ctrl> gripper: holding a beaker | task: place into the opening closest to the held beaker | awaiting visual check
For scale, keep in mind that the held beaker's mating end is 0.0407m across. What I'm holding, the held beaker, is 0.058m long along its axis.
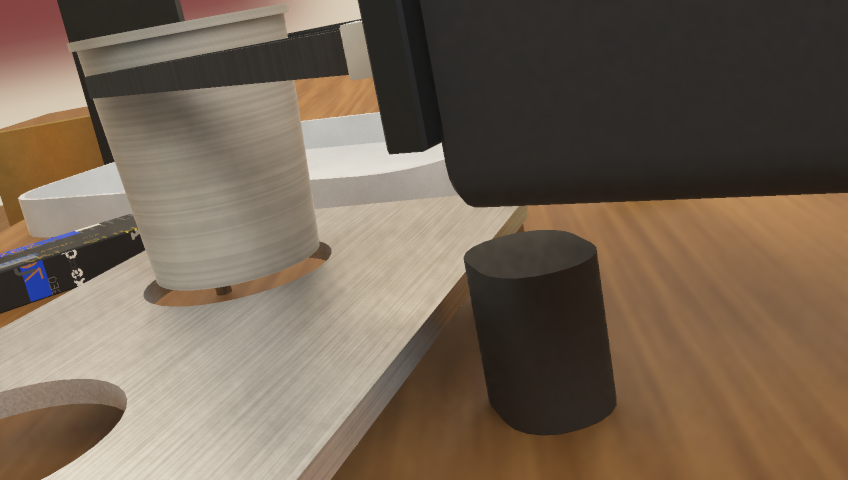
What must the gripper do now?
It's lined up and straight, so guide it straight in.

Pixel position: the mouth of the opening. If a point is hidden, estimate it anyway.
[239, 270]

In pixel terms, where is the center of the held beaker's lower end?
[239, 260]

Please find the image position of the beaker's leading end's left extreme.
[156, 280]

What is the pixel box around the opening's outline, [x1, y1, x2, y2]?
[143, 239, 331, 306]

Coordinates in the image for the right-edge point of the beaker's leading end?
[318, 240]

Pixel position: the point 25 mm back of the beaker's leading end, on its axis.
[215, 162]

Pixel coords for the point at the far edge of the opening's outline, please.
[233, 248]

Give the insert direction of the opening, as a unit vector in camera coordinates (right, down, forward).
[0.18, 0.95, 0.27]

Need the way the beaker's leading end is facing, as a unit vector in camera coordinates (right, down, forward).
[0.17, 0.95, 0.27]

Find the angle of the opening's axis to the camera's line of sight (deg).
74.9

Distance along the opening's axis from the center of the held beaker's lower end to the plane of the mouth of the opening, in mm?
2.1 mm

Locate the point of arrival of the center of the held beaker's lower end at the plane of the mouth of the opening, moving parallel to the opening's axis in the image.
[241, 267]

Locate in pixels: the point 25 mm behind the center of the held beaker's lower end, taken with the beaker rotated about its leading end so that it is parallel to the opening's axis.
[214, 162]

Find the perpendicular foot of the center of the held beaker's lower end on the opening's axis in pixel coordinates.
[237, 262]

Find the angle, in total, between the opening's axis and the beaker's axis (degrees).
0.4
